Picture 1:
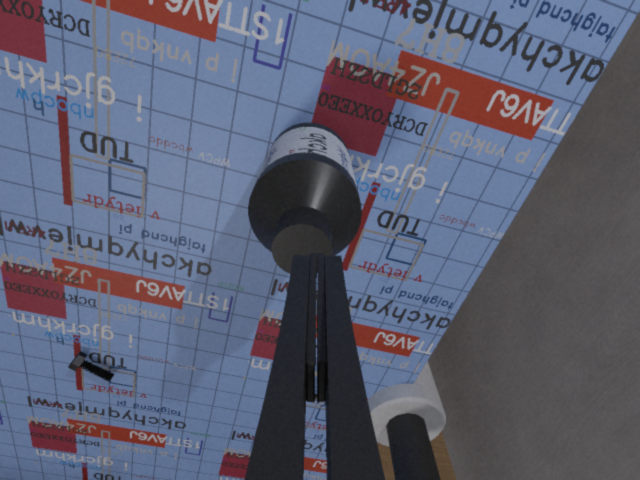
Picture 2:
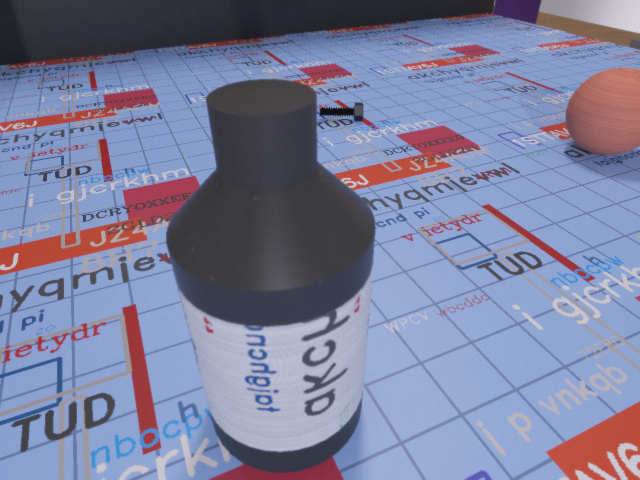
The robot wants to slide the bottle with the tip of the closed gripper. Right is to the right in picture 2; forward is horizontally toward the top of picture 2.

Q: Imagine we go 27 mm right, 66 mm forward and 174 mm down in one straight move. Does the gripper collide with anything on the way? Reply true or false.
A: true
